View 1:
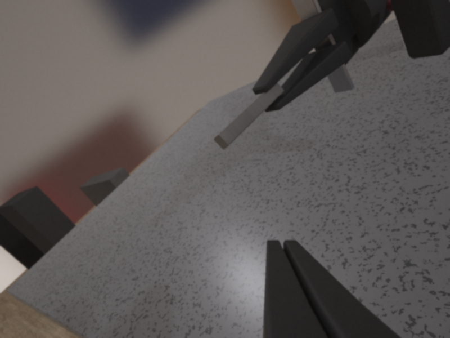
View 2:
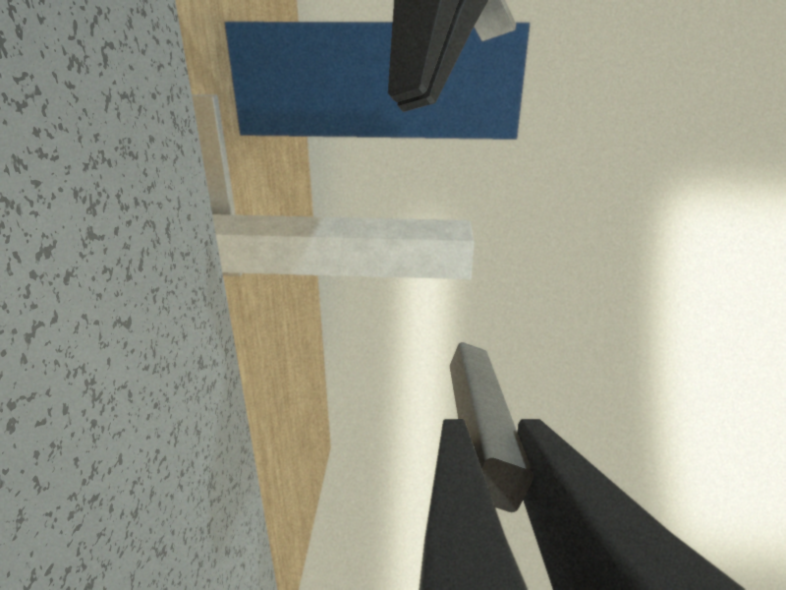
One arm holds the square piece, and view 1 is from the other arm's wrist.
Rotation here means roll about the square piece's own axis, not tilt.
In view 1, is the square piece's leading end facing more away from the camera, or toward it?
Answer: toward

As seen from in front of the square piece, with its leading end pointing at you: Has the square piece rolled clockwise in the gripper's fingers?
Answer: no

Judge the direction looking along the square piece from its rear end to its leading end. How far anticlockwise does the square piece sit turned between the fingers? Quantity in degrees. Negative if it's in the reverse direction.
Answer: -20
